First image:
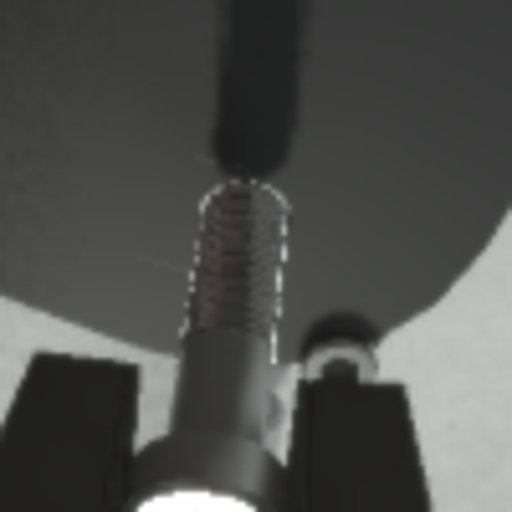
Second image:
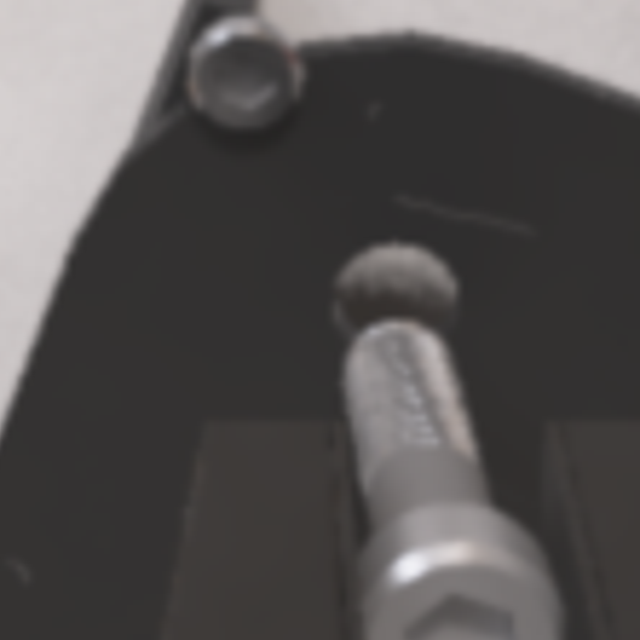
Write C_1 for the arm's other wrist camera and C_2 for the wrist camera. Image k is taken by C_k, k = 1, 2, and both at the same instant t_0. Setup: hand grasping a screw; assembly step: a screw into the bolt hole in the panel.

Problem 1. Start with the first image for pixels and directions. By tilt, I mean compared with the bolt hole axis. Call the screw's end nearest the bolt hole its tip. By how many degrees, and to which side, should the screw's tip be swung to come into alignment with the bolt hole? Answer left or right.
4 degrees, left

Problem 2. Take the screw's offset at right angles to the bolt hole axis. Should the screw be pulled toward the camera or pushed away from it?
pushed

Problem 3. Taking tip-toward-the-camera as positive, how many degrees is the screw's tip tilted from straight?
4 degrees

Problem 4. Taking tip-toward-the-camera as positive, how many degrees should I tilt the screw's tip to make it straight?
-4 degrees
